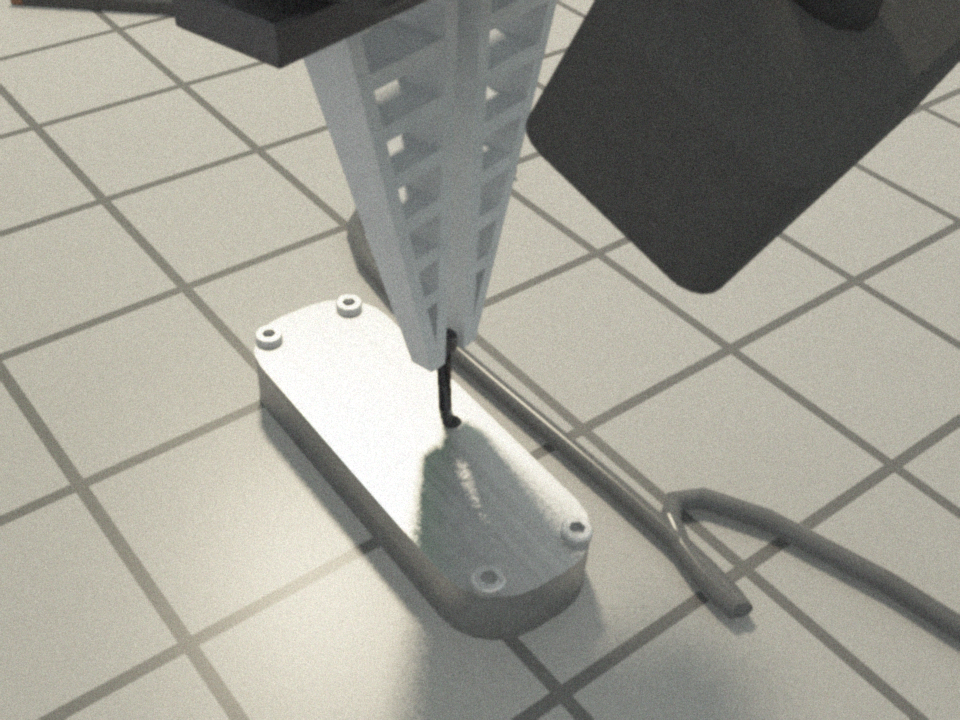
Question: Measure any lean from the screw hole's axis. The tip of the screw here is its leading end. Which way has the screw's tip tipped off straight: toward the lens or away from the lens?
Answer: Toward the lens, by 5°.

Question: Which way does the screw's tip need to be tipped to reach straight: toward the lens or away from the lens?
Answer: Away from the lens, by 5°.

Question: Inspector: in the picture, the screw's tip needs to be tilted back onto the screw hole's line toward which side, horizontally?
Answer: Left

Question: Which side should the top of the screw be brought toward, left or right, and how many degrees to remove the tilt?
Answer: Right, 3°

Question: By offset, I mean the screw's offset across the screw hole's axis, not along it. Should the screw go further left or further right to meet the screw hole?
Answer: right

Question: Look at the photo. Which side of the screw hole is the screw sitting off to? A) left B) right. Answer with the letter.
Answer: A

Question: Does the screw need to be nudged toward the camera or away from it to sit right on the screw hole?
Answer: Toward it

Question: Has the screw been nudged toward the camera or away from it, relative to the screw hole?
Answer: Away from it

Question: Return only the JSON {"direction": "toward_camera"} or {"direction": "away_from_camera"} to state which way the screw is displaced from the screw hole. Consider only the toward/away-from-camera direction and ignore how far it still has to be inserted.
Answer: {"direction": "away_from_camera"}
